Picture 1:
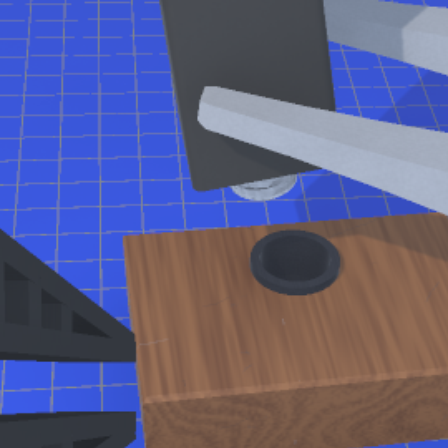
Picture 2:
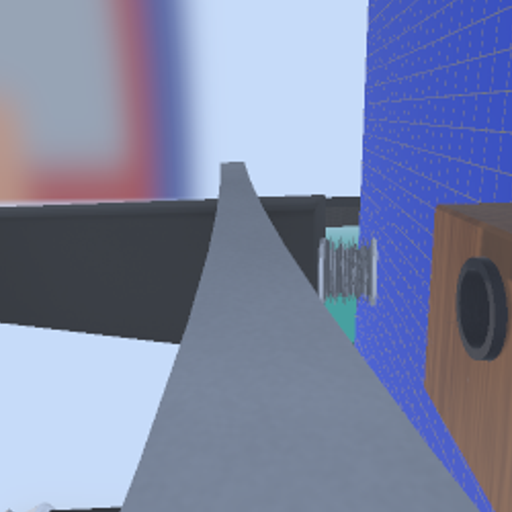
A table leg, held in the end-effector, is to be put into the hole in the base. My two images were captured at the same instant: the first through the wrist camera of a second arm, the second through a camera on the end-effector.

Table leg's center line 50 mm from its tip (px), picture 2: (167, 265)
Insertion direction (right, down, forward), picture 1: [-0.05, 0.68, 0.73]

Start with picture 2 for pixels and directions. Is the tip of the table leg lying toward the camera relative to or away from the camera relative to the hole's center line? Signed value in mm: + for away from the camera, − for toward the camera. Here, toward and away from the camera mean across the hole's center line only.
5
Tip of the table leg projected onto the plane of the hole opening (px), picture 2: (463, 272)
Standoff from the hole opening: 19 mm
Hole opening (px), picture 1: (295, 258)
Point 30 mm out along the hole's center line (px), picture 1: (302, 151)
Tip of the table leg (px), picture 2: (376, 272)

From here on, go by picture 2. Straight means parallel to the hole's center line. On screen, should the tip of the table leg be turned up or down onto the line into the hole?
up
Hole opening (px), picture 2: (473, 308)
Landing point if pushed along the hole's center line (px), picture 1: (261, 244)
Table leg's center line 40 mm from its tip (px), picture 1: (240, 19)

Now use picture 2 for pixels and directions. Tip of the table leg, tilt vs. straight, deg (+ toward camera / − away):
8°

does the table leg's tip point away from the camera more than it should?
no
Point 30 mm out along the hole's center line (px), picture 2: (327, 306)
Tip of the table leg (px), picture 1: (263, 180)
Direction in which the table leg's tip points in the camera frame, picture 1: [0.09, 0.65, 0.75]

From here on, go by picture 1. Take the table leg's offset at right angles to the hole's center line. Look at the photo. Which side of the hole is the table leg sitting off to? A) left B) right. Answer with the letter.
A

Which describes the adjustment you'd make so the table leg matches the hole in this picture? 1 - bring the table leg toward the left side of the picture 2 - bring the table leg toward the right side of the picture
2

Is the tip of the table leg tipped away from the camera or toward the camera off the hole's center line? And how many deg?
Away, 2°
